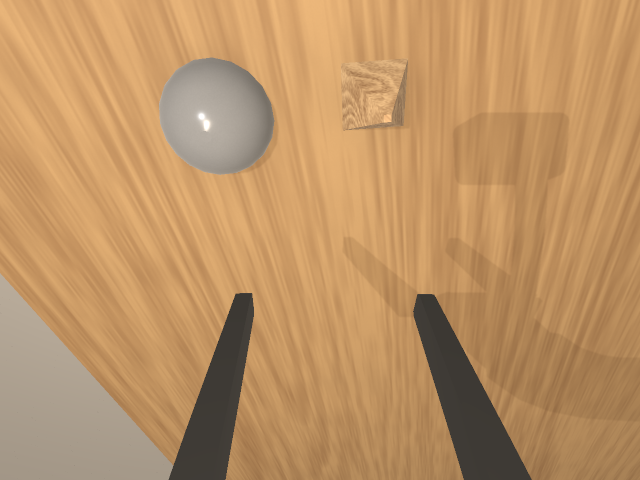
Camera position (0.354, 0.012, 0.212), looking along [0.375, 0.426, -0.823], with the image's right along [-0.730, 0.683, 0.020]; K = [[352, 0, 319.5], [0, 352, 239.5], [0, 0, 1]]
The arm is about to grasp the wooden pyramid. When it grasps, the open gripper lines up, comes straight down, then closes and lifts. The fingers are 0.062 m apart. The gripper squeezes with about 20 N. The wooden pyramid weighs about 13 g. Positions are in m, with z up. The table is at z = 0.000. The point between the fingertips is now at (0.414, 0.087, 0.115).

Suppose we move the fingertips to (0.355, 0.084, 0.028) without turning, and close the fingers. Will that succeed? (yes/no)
yes

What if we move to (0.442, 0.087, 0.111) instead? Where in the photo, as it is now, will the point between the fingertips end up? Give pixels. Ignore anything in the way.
(284, 329)

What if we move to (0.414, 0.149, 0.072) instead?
(404, 305)

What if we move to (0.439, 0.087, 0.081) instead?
(292, 279)

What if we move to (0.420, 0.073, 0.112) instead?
(298, 286)

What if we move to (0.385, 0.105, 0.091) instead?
(409, 249)

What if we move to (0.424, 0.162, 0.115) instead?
(422, 393)

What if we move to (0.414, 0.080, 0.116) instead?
(321, 294)

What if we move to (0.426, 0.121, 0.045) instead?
(351, 258)
